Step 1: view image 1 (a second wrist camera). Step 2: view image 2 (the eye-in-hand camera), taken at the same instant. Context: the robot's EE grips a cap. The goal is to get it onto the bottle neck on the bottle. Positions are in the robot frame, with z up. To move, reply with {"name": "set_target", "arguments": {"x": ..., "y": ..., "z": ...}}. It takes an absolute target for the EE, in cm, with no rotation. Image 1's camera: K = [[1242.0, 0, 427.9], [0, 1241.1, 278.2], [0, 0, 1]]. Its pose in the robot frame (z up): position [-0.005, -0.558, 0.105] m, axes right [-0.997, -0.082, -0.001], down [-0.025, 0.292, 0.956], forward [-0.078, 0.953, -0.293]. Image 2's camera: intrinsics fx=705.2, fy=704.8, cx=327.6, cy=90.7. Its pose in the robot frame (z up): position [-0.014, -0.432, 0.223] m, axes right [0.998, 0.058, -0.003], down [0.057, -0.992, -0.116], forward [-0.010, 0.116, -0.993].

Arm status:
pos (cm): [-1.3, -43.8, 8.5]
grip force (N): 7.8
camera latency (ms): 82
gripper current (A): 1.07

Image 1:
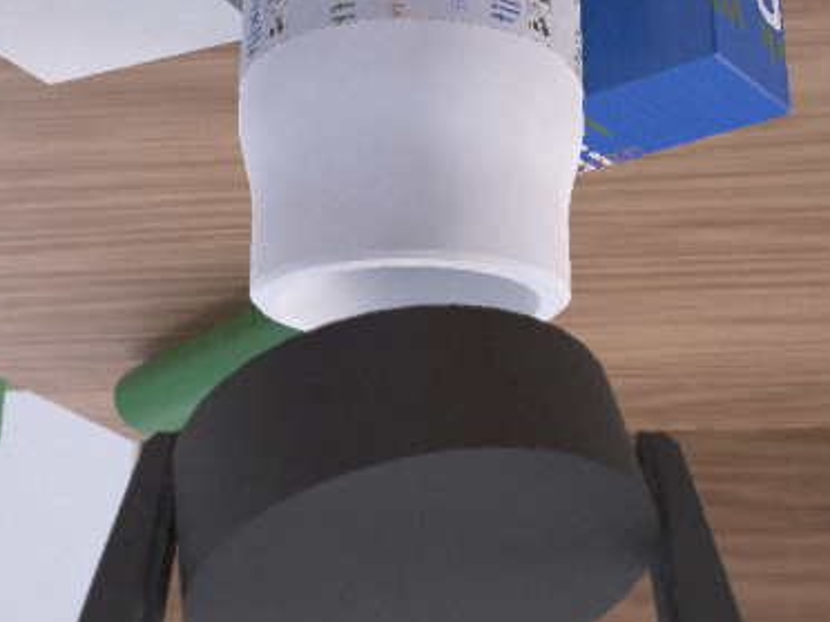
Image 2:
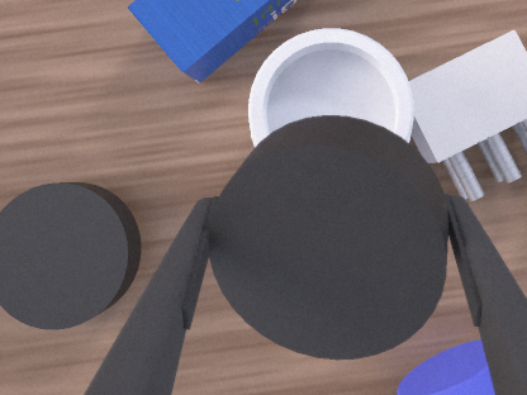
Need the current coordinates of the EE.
[-1.3, -43.8, 8.5]

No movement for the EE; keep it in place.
{"name": "set_target", "arguments": {"x": -1.3, "y": -43.8, "z": 8.5}}

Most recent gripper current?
1.07 A

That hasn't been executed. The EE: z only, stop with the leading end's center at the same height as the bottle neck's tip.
{"name": "set_target", "arguments": {"x": -1.3, "y": -43.8, "z": 6.5}}
